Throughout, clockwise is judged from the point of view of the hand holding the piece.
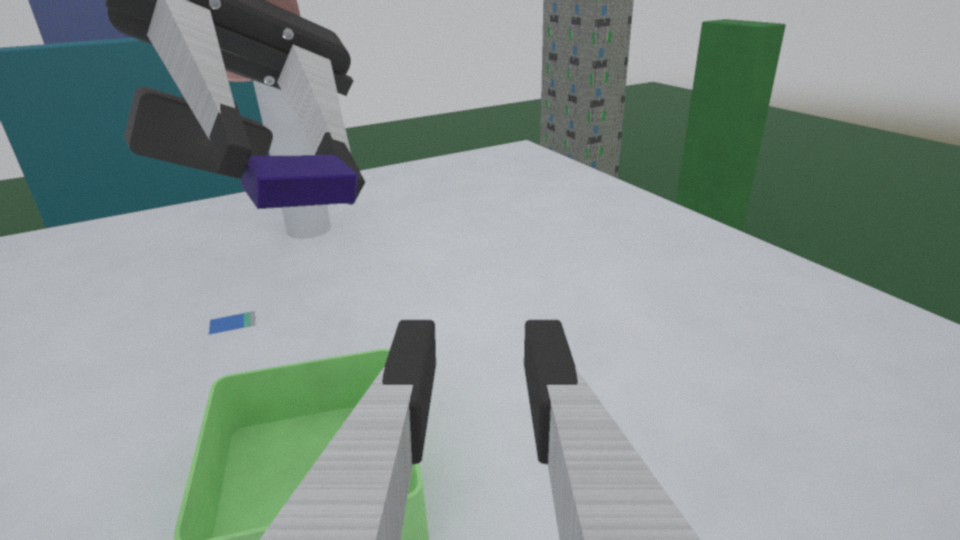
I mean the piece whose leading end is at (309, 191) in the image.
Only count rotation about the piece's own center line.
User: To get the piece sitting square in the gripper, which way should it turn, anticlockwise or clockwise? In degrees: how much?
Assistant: Anticlockwise, 16.9°

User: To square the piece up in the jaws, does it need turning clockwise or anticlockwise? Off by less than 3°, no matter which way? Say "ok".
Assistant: Anticlockwise
